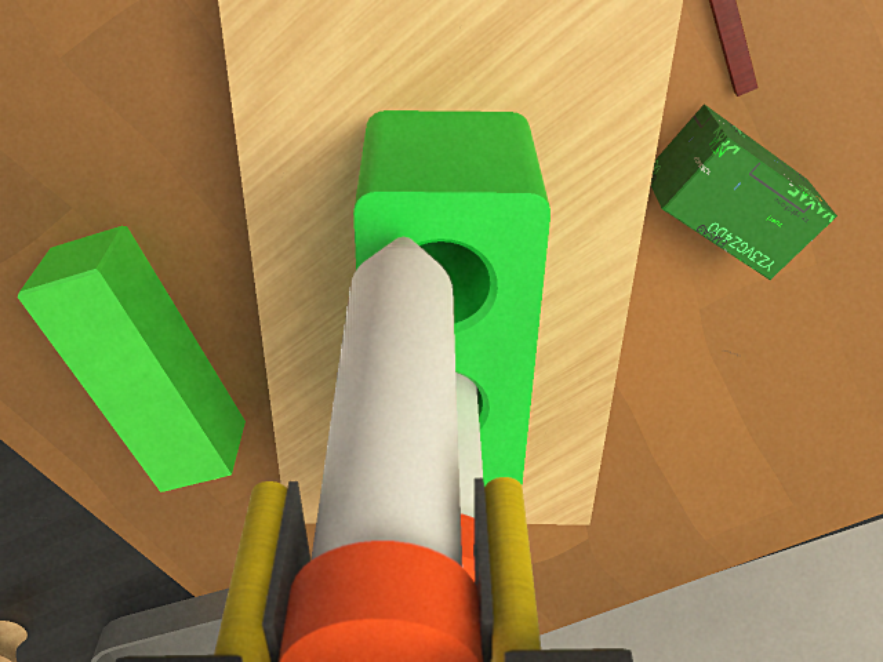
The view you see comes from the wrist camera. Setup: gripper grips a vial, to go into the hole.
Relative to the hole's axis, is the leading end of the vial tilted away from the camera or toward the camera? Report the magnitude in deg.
0 degrees

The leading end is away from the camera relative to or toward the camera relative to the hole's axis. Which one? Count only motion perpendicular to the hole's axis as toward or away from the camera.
Toward

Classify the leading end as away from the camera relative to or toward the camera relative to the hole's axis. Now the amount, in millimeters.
Toward, 17 mm

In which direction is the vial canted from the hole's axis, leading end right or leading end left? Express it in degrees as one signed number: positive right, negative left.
0
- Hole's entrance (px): [440, 288]
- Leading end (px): [403, 247]
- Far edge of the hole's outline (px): [439, 329]
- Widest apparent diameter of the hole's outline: 100 px
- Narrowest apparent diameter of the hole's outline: 83 px
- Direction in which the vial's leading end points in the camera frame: [0.00, -0.59, 0.81]
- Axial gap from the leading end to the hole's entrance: 6 mm
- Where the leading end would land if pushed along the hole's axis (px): [404, 235]
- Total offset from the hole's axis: 20 mm
